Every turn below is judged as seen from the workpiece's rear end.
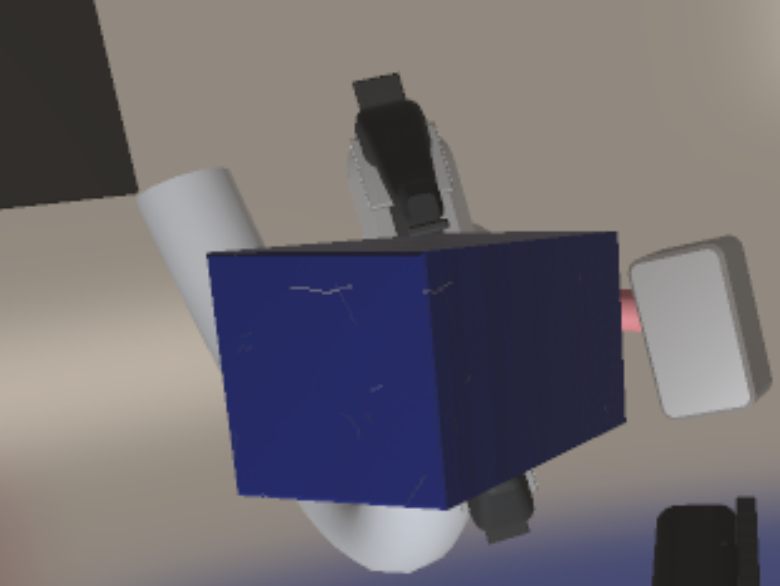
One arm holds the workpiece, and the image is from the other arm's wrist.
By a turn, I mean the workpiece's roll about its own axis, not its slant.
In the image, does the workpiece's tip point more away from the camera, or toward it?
toward
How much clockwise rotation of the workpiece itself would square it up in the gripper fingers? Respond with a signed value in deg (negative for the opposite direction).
11
